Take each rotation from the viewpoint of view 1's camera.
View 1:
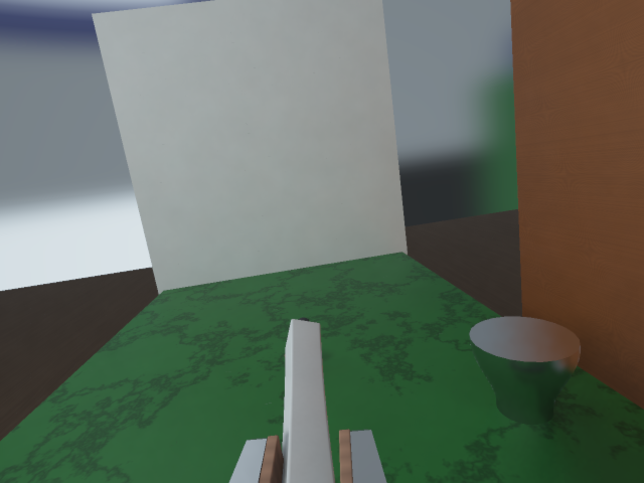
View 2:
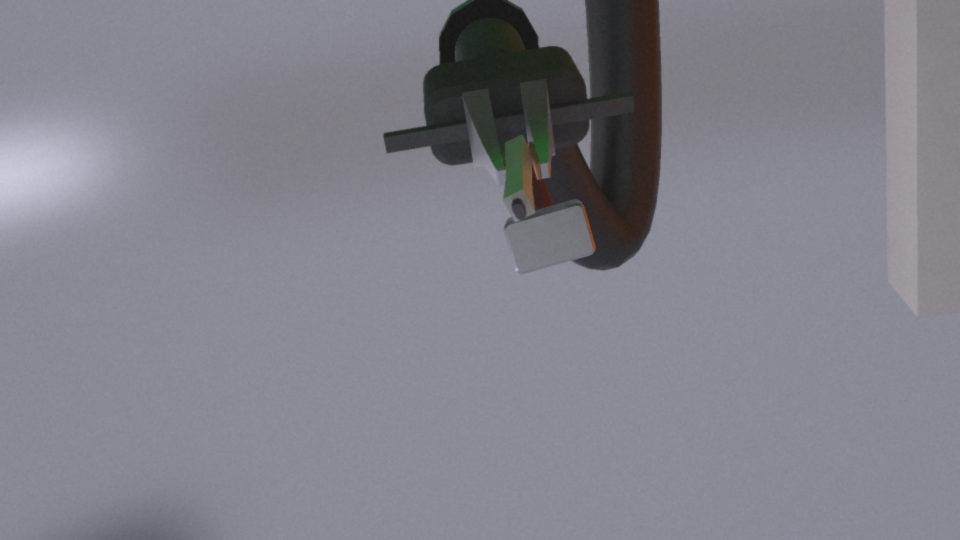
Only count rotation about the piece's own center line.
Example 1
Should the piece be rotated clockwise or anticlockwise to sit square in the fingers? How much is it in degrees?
anticlockwise, 19°
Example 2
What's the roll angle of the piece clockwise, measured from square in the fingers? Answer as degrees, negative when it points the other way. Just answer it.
+19
